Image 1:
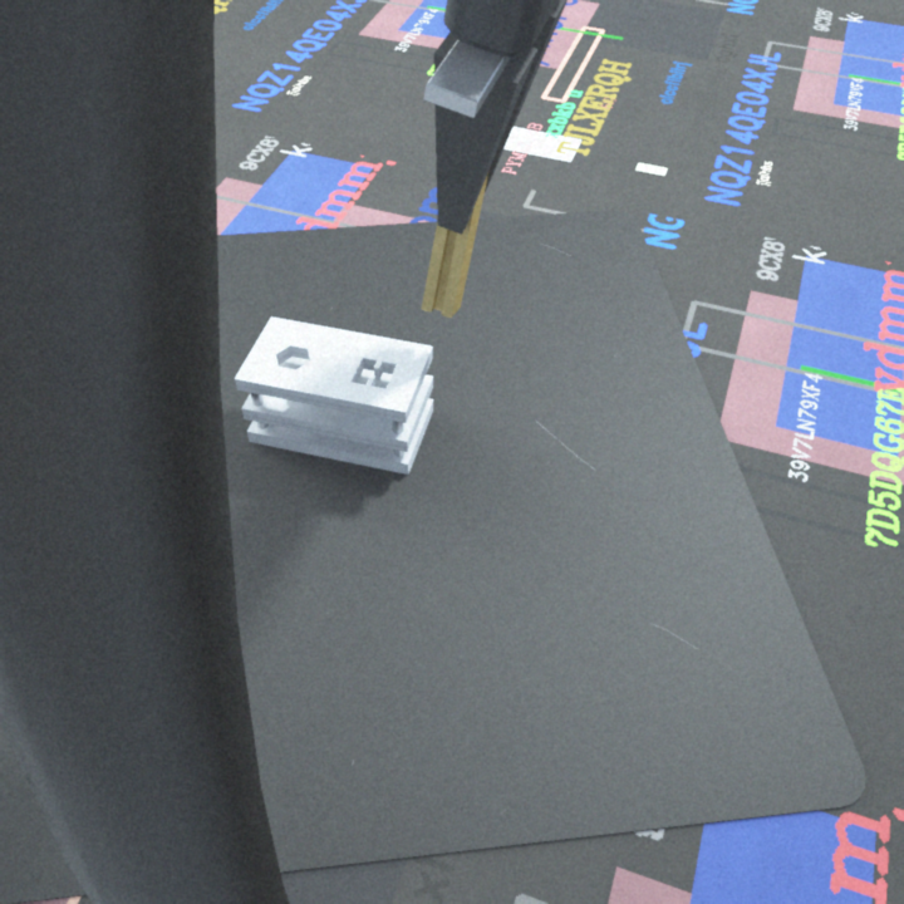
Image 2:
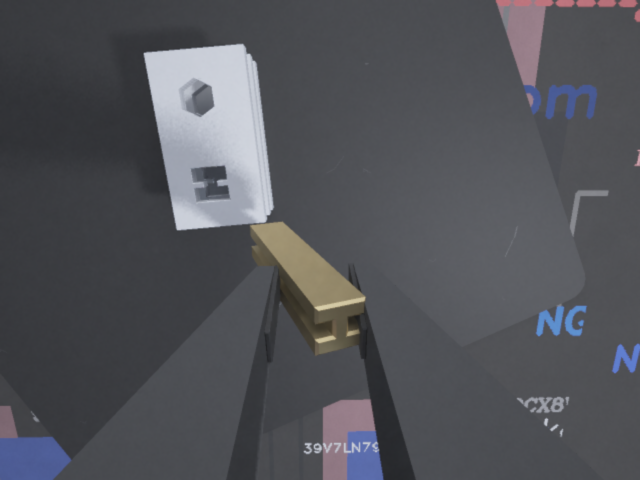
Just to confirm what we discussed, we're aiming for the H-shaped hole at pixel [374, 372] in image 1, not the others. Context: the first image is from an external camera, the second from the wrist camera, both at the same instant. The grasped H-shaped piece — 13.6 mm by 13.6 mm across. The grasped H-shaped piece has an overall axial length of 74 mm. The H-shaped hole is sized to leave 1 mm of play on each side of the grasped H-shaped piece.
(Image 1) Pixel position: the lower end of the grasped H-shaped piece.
(440, 309)
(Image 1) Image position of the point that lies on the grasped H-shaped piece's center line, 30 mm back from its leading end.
(454, 242)
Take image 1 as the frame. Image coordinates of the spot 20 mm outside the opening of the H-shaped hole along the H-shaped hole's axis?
(371, 337)
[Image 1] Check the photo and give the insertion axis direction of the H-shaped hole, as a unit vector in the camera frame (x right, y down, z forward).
[-0.01, 0.66, 0.75]
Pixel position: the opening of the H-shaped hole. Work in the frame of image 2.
(210, 184)
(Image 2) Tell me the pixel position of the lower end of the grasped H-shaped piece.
(266, 238)
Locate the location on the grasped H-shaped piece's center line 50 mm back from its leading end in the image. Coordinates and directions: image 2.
(308, 287)
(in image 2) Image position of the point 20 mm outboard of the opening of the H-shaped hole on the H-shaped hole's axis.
(197, 189)
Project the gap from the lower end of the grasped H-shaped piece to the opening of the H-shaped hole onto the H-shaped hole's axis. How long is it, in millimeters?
20 mm
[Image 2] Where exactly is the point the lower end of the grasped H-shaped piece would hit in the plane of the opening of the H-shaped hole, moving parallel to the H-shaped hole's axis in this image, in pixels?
(271, 228)
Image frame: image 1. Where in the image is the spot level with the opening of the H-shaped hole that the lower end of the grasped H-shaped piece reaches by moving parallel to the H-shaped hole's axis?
(440, 344)
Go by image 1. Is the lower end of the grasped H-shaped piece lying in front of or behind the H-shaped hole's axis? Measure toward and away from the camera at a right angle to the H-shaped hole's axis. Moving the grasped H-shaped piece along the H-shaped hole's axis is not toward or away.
Behind
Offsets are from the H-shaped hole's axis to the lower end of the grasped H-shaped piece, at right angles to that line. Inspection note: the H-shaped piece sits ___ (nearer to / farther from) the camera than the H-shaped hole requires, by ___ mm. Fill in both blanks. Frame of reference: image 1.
Farther from, 17 mm
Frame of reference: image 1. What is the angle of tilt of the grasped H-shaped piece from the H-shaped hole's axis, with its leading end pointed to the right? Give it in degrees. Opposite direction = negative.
-11.5
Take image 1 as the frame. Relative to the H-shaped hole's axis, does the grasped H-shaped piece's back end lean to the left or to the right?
Right
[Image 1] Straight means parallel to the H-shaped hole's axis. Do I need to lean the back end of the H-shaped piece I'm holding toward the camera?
Yes.
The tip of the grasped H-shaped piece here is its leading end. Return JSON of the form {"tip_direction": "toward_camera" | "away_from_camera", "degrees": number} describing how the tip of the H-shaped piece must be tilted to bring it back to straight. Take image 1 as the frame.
{"tip_direction": "away_from_camera", "degrees": 17.5}
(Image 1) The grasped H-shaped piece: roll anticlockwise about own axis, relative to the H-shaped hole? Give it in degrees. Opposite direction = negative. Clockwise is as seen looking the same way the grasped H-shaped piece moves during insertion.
-3.5
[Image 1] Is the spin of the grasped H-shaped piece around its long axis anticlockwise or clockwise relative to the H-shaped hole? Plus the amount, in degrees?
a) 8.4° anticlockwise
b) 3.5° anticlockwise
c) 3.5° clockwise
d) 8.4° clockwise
c
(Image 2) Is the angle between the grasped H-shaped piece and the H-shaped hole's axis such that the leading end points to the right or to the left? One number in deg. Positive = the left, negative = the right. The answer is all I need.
20.5
